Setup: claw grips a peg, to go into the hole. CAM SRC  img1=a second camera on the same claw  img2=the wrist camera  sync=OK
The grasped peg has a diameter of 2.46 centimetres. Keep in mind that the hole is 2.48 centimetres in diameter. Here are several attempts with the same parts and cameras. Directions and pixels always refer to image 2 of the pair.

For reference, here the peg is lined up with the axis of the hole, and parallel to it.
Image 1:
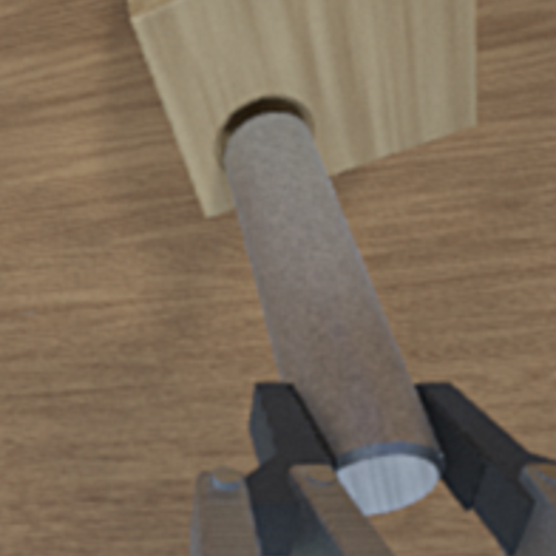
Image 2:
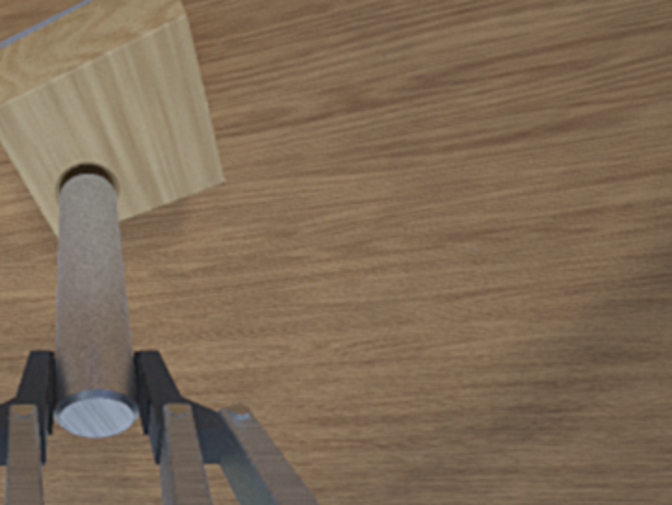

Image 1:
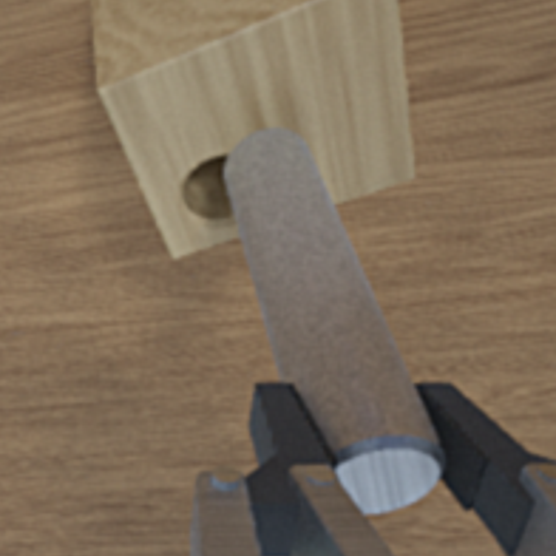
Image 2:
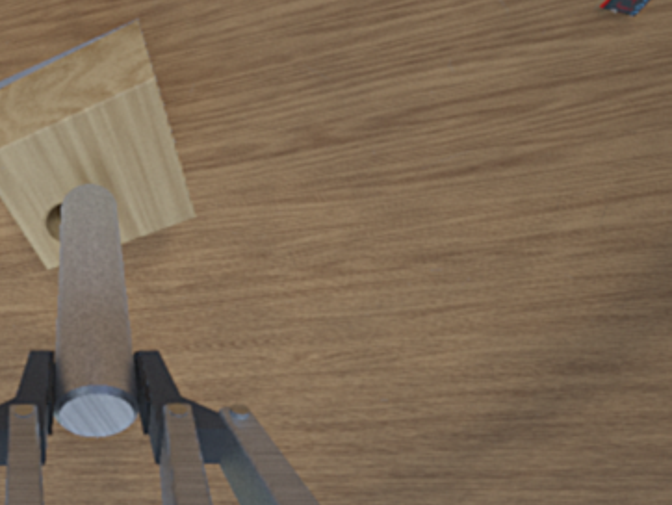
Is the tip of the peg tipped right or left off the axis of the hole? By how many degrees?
0 degrees

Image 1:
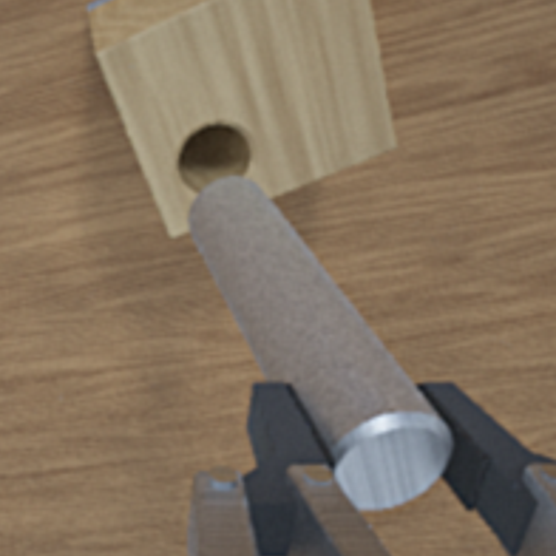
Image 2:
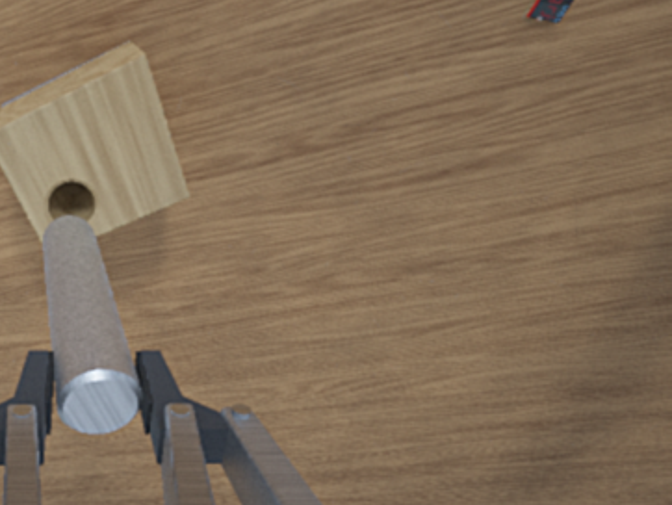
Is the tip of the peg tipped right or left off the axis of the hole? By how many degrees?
left, 5 degrees
